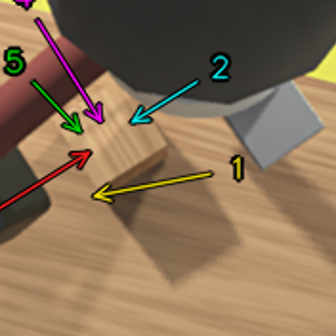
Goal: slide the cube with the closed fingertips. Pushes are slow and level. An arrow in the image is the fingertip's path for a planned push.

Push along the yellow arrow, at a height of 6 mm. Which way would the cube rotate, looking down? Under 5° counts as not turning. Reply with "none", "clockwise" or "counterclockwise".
clockwise

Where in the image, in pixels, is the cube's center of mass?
(112, 138)

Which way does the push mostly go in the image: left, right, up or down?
left

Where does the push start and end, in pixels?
From (210, 173) to (94, 196)
